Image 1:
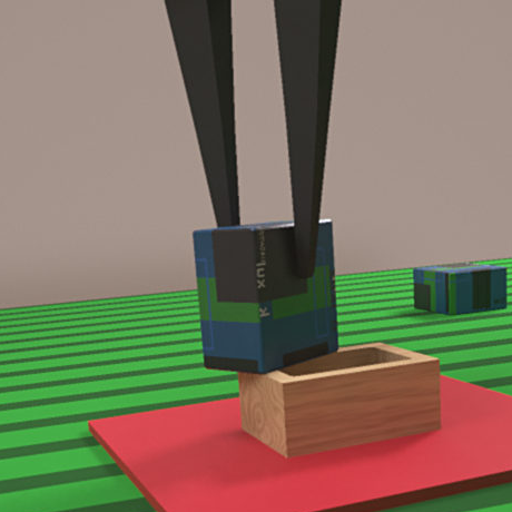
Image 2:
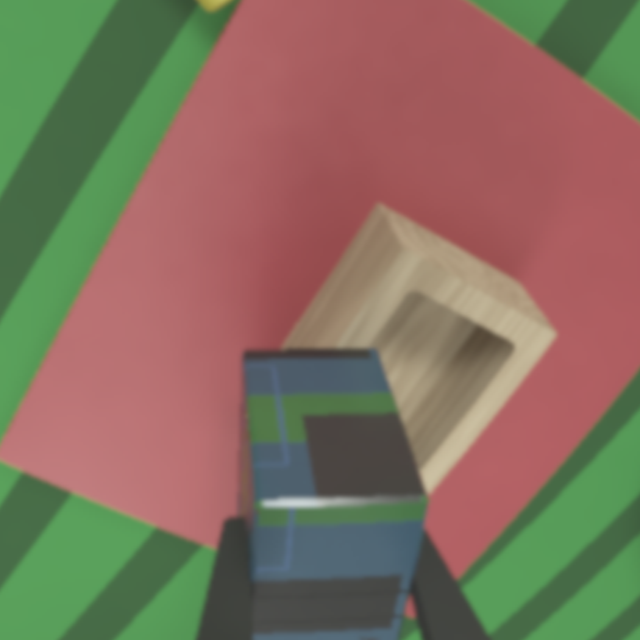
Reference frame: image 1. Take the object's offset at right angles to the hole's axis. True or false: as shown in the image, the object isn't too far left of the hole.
False
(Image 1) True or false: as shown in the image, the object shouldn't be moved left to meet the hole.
True
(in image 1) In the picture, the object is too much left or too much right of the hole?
Too much left
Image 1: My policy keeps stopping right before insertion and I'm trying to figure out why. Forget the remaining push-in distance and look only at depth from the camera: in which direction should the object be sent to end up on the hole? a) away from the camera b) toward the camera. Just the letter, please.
b
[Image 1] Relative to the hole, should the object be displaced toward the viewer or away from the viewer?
Toward the viewer
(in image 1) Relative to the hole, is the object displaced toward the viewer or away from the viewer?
Away from the viewer
